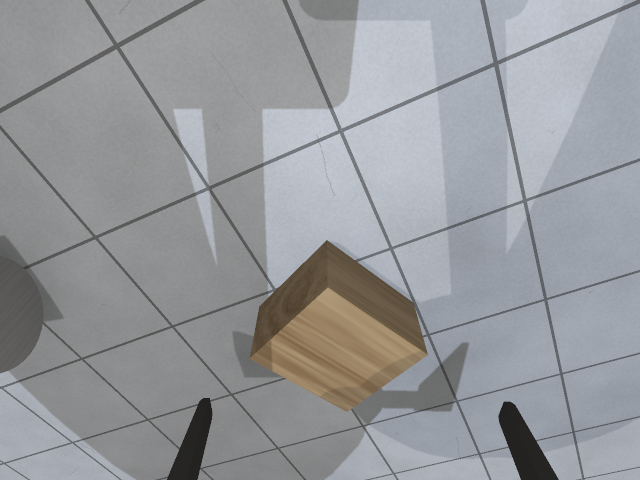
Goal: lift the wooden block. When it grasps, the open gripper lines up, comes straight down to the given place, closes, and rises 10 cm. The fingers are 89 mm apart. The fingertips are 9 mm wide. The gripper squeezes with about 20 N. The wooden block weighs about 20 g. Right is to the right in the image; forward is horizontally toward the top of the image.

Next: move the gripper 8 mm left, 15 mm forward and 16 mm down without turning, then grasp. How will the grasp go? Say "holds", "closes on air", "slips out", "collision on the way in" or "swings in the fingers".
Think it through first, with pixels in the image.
Open fingertips: (191, 332) and (469, 336)
Their height above the table: 14 mm
Way in: clear.
The fingers overlap it by 10 mm from their tips.
Width at the pads: 52 mm
Once gripped, the pads press on it head-on.
Weight: about 20 g
Center of mass: (337, 328), 1 mm horizontally from the middle of where it's gripped
The pads can hold that.
Answer: holds

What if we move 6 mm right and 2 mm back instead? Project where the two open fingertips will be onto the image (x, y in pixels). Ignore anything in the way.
(233, 409) and (520, 412)

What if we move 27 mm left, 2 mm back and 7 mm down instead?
(133, 390) and (409, 393)

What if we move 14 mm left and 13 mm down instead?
(179, 370) and (445, 374)

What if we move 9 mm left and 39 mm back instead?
(201, 475) and (450, 478)

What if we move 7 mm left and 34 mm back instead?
(204, 467) and (458, 469)
